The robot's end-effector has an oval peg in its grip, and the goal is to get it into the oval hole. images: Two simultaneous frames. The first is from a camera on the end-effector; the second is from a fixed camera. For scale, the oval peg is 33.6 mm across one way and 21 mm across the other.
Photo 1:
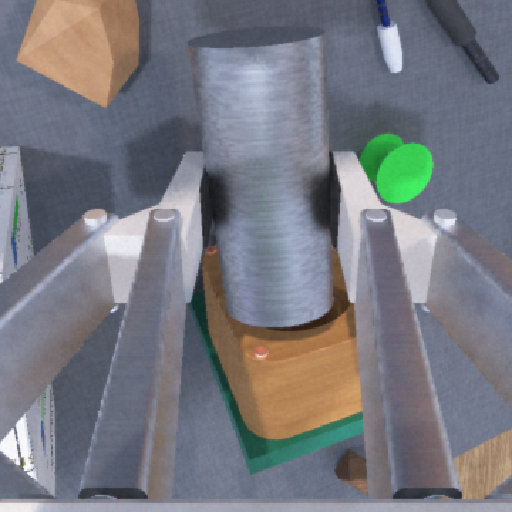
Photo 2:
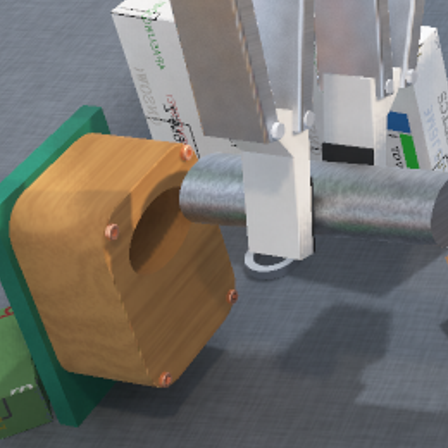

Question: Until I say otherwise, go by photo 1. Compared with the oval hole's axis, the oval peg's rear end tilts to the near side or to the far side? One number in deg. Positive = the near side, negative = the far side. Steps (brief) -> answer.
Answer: Tip at (279, 303)
50 mm back along its center line: (266, 159)
If it were straight, that would be at (276, 158)
The difference has a component of 1.3 px to the near side
At about 1.54 px/mm, that's 1.3 / 1.54 = 0.8 mm
Its rear end leans asin(0.8 / 50) = 1° that way, so its tip points to the far side
=> +1
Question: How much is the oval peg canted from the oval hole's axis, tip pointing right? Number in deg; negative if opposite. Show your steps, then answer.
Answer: Tip at (279, 303)
50 mm back along its center line: (266, 159)
If it were straight, that would be at (276, 158)
The difference has a component of 9.4 px left
At about 3.68 px/mm, that's 9.4 / 3.68 = 2.6 mm
Its rear end leans asin(2.6 / 50) = 3° that way, so its tip points right
=> +3
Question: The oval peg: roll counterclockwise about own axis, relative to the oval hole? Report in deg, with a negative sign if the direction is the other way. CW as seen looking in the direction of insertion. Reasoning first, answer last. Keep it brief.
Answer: Across its tip, its midline runs from (227, 306) to (332, 299)
Matched to the oval hole, that would run from (229, 319) to (327, 287)
So it's rolled about 21° clockwise
=> -21
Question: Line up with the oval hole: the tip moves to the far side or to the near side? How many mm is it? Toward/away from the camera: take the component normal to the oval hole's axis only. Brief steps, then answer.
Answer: Photo 1: tip at (279, 303), oval hole at (302, 306)
Photo 2: tip at (208, 187), oval hole at (162, 230)
Let g be the gap along the axis, d the offset away from photo 1's camera, and s the offset to the right in photo 1
s ≈ -7.6 mm
In photo 1 it looks 0.7 mm out along the axis: 0.76 g + 0.65 d + 0.02 s = 0.7
In photo 2 it looks -15.2 mm across the axis (down is positive): 0.94 d + 0.33 s = -15.2
Solving: g = 12.7 mm, d = -13.5 mm
=> far side, 13.5 mm
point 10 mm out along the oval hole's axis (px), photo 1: (302, 282)
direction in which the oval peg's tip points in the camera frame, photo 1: [0.08, 0.89, 0.45]
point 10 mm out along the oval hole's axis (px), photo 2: (189, 234)
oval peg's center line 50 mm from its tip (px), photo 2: (353, 200)
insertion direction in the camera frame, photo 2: [-0.93, -0.09, 0.35]
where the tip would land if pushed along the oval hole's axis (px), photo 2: (175, 183)
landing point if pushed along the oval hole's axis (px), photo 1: (280, 333)
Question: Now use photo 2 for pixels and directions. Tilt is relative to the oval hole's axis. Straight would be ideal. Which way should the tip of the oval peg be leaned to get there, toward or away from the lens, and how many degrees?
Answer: Away from the lens, 2°
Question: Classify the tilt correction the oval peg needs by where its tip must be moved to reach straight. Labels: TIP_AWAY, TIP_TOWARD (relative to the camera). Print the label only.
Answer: TIP_AWAY
